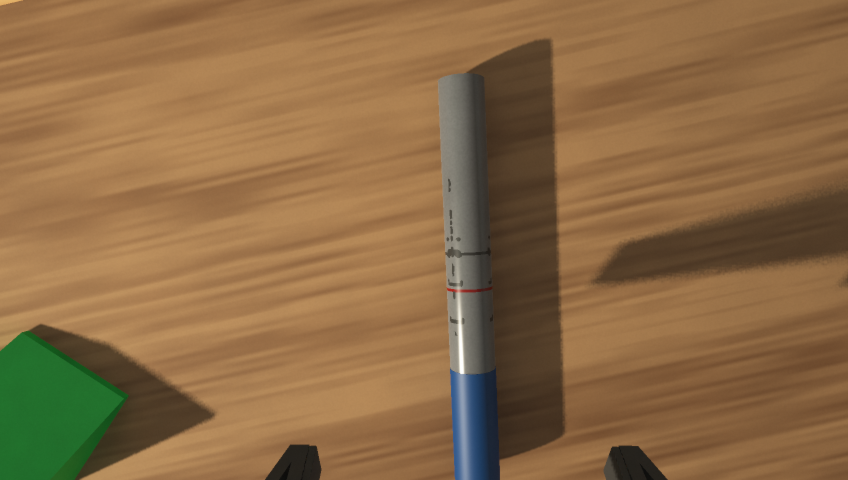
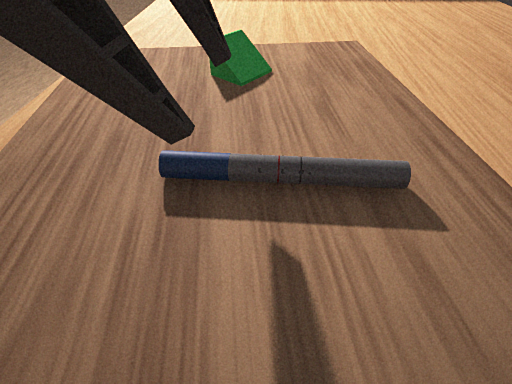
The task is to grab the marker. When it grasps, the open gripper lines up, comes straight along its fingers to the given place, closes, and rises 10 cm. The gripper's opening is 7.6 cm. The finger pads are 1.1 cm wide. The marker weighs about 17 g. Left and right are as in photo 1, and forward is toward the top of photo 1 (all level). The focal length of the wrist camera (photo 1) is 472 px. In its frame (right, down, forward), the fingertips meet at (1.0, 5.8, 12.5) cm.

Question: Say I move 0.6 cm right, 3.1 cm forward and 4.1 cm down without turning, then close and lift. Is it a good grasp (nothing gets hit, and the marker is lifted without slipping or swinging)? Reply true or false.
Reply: true

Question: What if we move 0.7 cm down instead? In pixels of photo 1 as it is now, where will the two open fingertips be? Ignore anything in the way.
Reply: (325, 443) and (596, 444)
